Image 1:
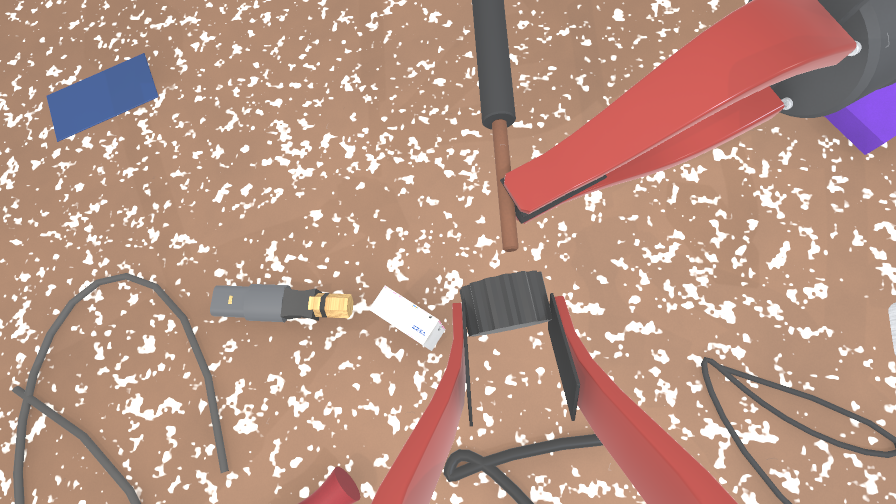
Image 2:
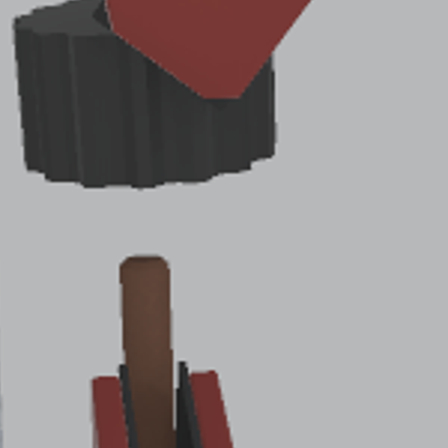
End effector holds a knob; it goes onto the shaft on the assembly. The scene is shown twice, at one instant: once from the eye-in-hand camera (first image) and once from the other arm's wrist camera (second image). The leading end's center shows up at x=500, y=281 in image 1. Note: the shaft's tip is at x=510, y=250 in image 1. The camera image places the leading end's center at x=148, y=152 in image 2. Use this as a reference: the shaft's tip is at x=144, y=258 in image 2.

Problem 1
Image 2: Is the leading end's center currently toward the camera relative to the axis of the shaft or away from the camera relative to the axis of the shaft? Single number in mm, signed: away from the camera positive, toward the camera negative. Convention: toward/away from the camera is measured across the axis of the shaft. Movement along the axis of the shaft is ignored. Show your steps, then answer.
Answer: Image 2: leading end at x=148, y=152, shaft at x=144, y=258
Image 1: leading end at x=500, y=281, shaft at x=510, y=250
Let g be the gap along the axis, d the offset away from image 2's camera, and s the offset to the right in image 2
s ≈ 1.0 mm
In image 2 it looks 12.3 mm out along the axis: 0.98 g + 0.2 d = 12.3
In image 1 it looks -4.7 mm across the axis (right is positive): -0.98 d + 0.22 s = -4.7
Solving: g = 11.5 mm, d = 5.0 mm
Final answer: 5.0
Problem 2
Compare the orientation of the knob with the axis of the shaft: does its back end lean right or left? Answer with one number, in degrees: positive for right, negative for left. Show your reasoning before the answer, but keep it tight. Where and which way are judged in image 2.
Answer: Leading end at x=148, y=152
10 mm back along its center line: x=143, y=68
If it were straight, that would be at x=145, y=66
The difference has a component of 1.7 px left
At about 8.76 px/mm, that's 1.7 / 8.76 = 0.2 mm
Its back end leans asin(0.2 / 10) = 1° that way, so its leading end points right
Final answer: -1
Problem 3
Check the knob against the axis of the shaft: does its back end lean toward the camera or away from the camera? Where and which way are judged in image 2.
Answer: Toward
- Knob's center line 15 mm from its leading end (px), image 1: x=509, y=323
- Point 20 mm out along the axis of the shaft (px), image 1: x=515, y=305
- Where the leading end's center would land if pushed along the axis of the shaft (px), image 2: x=152, y=249
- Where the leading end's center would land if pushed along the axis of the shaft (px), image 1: x=497, y=250
